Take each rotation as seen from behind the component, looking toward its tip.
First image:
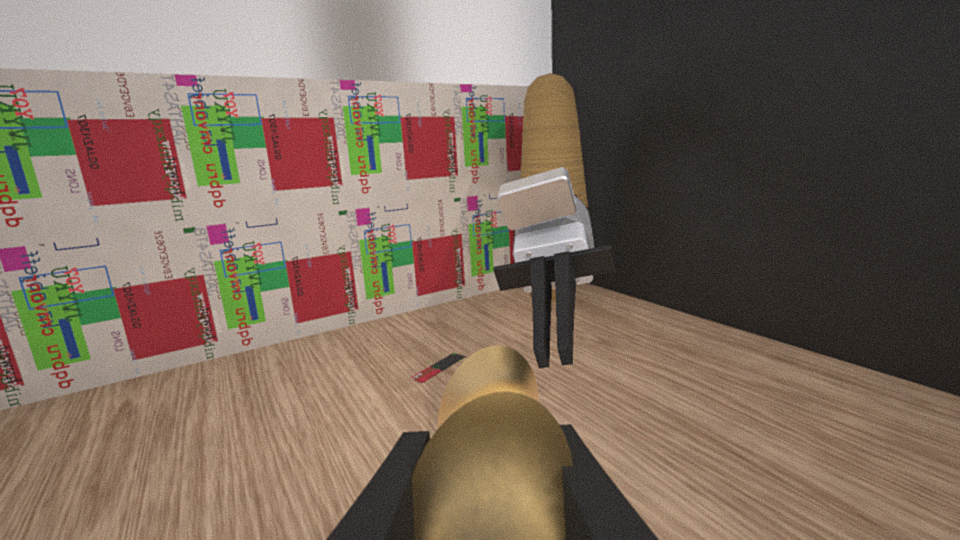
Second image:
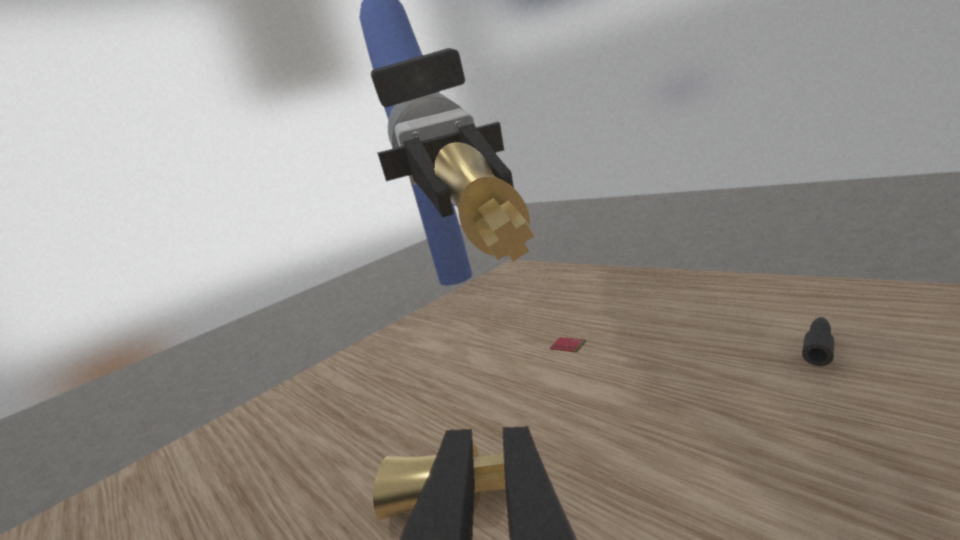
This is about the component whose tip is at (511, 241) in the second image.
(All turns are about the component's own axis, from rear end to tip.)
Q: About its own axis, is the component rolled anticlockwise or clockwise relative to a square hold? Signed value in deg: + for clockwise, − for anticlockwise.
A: 20
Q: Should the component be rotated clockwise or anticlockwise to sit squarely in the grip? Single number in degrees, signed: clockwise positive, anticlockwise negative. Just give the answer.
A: -20
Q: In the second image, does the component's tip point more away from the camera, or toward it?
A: Toward
